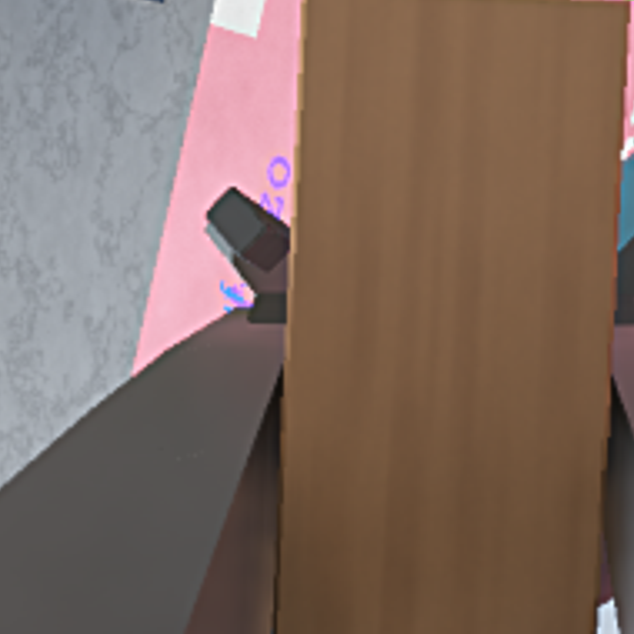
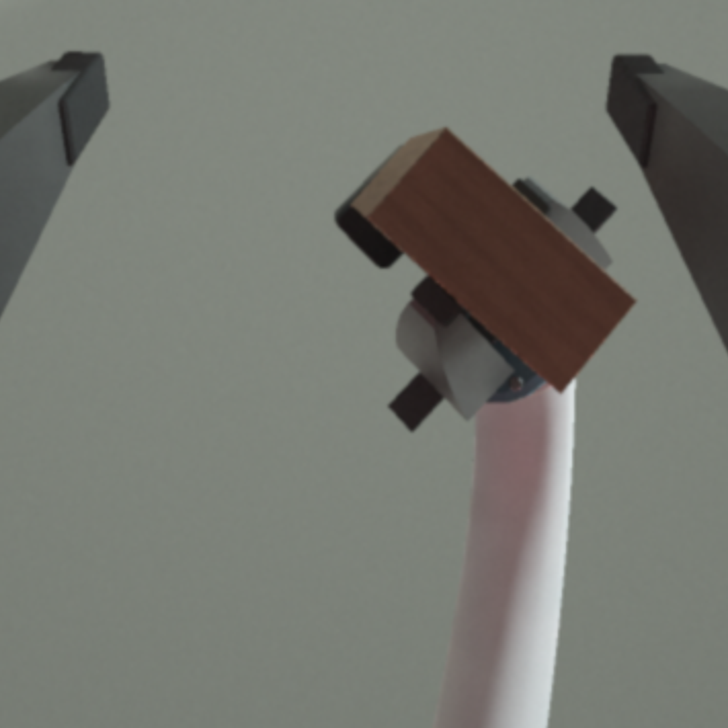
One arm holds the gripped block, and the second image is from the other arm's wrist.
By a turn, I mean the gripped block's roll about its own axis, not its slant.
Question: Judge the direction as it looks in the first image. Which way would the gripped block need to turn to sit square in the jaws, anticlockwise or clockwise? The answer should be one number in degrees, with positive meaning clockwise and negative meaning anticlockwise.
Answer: -3

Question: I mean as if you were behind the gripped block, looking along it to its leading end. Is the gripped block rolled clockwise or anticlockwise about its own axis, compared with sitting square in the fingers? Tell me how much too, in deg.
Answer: Clockwise, 3 degrees

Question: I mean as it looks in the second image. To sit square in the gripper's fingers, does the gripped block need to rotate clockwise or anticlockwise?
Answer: Clockwise

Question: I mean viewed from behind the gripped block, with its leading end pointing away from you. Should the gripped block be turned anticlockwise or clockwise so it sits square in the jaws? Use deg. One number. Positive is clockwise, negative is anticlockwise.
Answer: -3

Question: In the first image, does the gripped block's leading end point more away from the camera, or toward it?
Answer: Away
